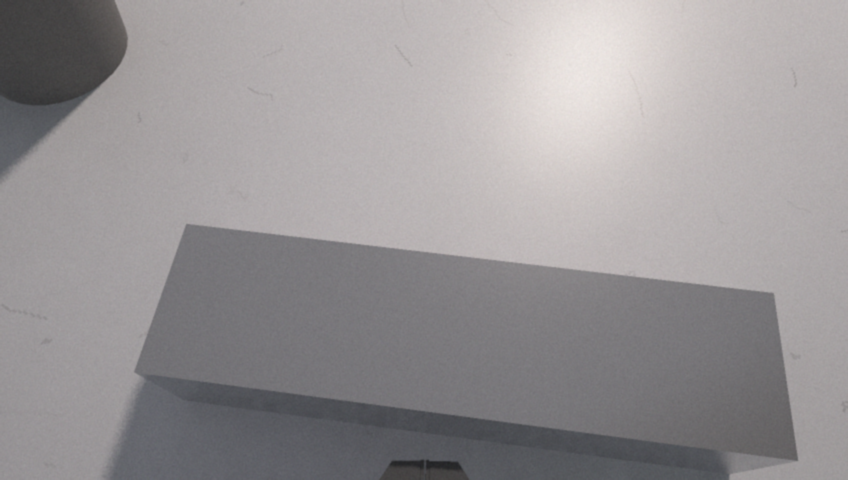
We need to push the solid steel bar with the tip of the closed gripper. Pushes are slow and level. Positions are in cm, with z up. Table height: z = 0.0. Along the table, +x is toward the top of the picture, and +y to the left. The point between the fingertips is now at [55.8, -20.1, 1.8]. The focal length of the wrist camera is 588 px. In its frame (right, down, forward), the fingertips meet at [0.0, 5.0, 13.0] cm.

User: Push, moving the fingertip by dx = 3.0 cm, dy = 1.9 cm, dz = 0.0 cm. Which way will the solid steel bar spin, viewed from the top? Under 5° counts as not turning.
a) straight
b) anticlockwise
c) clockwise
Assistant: c

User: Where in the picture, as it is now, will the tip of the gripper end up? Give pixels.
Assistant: [346, 336]

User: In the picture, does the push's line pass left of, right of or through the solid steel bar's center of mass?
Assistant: Left of it

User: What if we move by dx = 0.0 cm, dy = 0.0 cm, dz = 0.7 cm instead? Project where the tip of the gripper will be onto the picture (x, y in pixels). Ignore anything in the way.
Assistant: [424, 465]

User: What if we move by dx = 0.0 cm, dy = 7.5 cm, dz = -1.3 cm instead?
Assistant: [113, 472]

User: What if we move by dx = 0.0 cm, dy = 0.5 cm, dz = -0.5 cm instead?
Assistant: [402, 469]
